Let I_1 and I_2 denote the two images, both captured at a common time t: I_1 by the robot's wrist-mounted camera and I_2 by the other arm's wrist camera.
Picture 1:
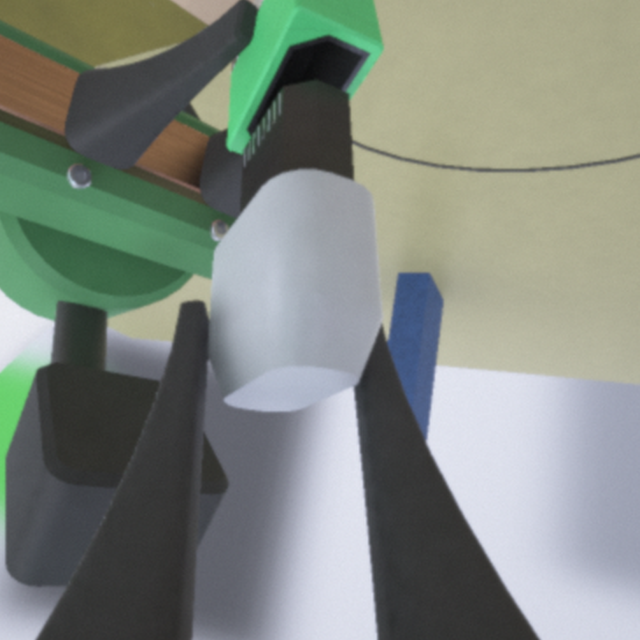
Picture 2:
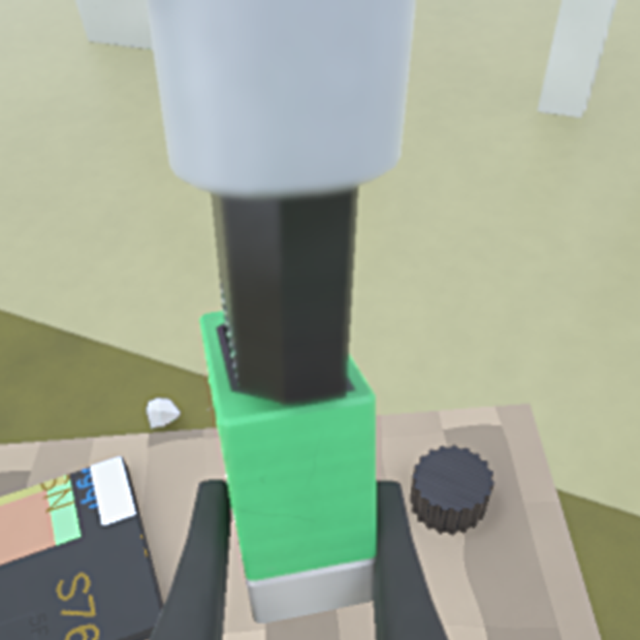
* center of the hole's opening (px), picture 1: [298, 103]
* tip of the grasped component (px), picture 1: [287, 128]
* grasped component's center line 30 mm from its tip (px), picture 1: [286, 330]
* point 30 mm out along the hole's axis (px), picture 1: [309, 284]
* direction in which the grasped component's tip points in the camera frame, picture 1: [0.03, -0.91, 0.42]
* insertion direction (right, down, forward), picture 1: [0.00, -0.84, 0.54]
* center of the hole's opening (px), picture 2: [275, 348]
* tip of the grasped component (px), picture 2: [275, 342]
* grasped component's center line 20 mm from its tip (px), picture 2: [265, 68]
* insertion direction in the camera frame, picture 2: [0.08, 0.79, 0.60]
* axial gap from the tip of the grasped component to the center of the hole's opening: 2 mm
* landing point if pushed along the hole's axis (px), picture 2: [277, 362]
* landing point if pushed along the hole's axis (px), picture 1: [287, 119]
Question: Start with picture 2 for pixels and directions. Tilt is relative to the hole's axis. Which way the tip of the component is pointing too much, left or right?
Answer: It points too much to the left.
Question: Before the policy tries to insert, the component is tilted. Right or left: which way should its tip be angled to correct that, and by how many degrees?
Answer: Right, 3 degrees
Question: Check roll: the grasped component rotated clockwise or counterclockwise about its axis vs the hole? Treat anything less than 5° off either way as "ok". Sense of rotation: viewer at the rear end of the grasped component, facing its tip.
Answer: ok
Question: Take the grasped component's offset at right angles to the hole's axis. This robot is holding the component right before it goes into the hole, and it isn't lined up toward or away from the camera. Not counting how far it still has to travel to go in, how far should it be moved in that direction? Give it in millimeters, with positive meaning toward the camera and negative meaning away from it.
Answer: -3 mm
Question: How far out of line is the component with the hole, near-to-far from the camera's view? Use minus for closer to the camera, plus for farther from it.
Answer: -3 mm
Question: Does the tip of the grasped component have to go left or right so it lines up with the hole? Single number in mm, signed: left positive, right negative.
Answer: 0
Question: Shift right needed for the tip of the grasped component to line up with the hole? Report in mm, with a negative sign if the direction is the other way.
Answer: 0
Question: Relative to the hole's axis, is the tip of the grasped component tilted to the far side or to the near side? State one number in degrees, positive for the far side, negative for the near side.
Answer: 8
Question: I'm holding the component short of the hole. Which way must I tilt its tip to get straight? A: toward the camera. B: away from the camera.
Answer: A
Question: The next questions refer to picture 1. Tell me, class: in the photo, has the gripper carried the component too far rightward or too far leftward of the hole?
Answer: It has carried it too far leftward.
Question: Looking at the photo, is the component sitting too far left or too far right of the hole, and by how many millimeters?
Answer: Too far left, 2 mm
